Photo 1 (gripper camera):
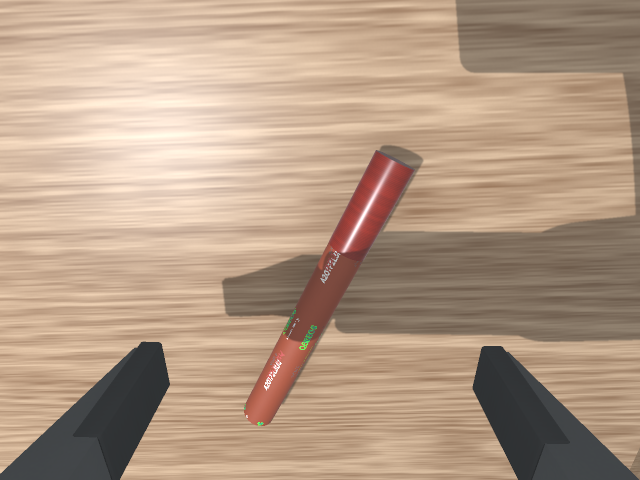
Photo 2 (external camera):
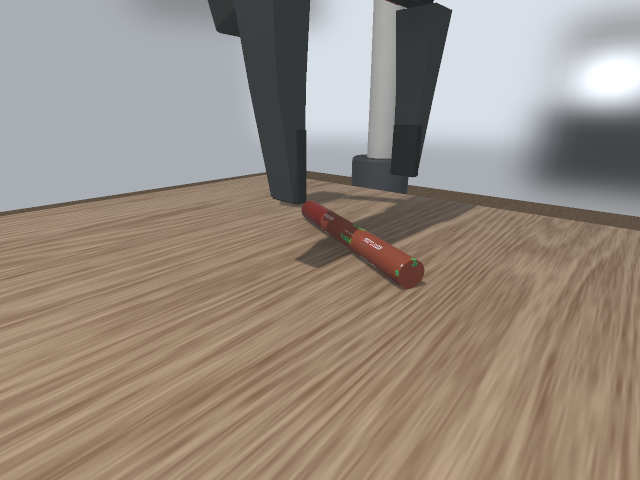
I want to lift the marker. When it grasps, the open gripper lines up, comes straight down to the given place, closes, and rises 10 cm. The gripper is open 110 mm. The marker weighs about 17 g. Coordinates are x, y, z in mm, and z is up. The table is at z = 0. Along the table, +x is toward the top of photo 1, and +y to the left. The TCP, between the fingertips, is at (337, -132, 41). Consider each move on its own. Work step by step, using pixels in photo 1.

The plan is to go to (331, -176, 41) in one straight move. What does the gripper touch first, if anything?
Path of the gripper's tip: (320, 365) to (442, 378)
Height above the table: 41 mm to 41 mm
Nothing is in the way.
Answer: Nothing

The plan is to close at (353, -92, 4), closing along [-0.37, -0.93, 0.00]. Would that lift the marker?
Open fingertips: (102, 231) and (345, 315)
Their height above the table: 4 mm
Way in: clear.
The fingers overlap it by 12 mm from their tips.
Width at the pads: 15 mm
Once gripped, the pads press on it head-on.
Weight: about 17 g
Center of mass: (316, 305), 3 mm horizontally from the middle of where it's gripped
The pads can hold that.
Answer: Yes

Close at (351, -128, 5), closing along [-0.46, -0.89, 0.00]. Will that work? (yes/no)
Open fingertips: (192, 225) and (419, 328)
Their height above the table: 5 mm
Way in: clear.
The fingers overlap it by 11 mm from their tips.
Width at the pads: 16 mm
Once gripped, the pads press on it head-on.
Weight: about 17 g
Center of mass: (316, 305), 9 mm horizontally from the middle of where it's gripped
The pads can hold that.
Answer: yes

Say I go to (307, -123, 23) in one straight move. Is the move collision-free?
Path of the gripper's tip: (320, 365) to (300, 388)
Height above the table: 41 mm to 23 mm
Nothing is in the way.
Answer: Yes.

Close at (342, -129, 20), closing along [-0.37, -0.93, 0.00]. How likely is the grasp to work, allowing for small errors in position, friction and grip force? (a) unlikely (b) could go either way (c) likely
Open fingertips: (179, 274) and (433, 360)
Their height above the table: 20 mm
Way in: clear.
Between the pads: nothing. They close 4 mm short of it.
Answer: a

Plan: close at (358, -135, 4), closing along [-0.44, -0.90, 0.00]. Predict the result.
Open fingertips: (206, 211) and (437, 313)
Their height above the table: 4 mm
Way in: clear.
The fingers overlap it by 12 mm from their tips.
Width at the pads: 16 mm
Once gripped, the pads press on it head-on.
Weight: about 17 g
Center of mass: (316, 305), 18 mm horizontally from the middle of where it's gripped
The pads can hold that.
Answer: It's held firmly, and lifts cleanly.

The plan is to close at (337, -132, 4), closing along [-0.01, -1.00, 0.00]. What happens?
Open fingertips: (200, 305) and (443, 308)
Their height above the table: 4 mm
Way in: clear.
The fingers overlap it by 12 mm from their tips.
Width at the pads: 24 mm
Once gripped, the pads press on it head-on.
Weight: about 17 g
Center of mass: (316, 305), 4 mm horizontally from the middle of where it's gripped
The pads can hold that.
Answer: It's held firmly, and lifts cleanly.
